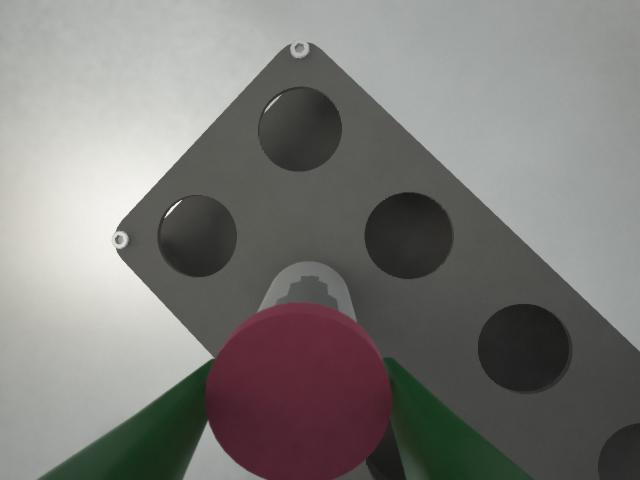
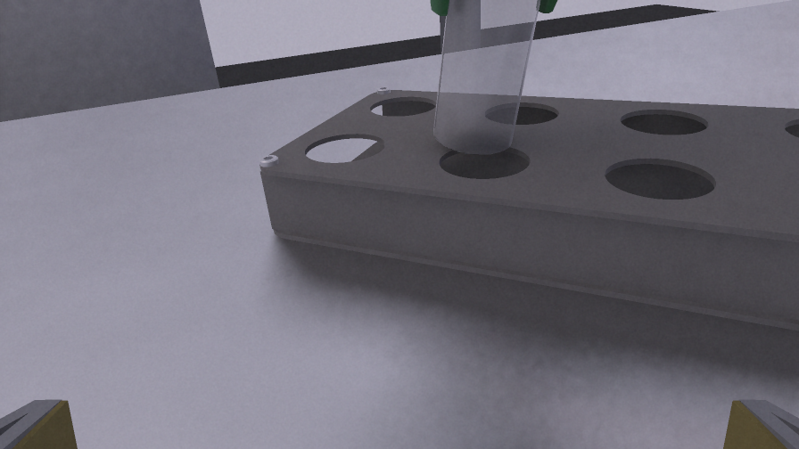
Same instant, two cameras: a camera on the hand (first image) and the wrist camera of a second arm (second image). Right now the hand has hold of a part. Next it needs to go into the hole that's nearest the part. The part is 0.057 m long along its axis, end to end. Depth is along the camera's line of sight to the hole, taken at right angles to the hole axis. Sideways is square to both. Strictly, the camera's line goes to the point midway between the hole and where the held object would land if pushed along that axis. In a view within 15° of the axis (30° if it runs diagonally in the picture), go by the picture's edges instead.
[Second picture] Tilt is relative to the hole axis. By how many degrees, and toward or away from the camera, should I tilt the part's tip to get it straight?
5 degrees, toward the camera.
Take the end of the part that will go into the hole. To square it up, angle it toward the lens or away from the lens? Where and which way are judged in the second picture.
Toward the lens
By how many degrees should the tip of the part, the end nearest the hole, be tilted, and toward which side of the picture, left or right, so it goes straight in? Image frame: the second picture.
9° to the right
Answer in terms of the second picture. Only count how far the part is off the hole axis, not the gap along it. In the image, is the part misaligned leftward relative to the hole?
Yes
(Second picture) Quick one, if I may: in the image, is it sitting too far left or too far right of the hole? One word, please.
left
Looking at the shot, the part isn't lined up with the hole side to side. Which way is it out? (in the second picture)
Left
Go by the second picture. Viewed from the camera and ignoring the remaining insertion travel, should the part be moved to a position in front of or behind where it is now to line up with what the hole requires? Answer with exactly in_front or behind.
in_front
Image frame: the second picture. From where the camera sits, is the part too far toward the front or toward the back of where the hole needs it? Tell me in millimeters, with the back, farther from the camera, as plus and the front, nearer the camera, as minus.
+15.3 mm
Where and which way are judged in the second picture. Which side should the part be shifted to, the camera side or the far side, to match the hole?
The camera side, 15.3 mm.
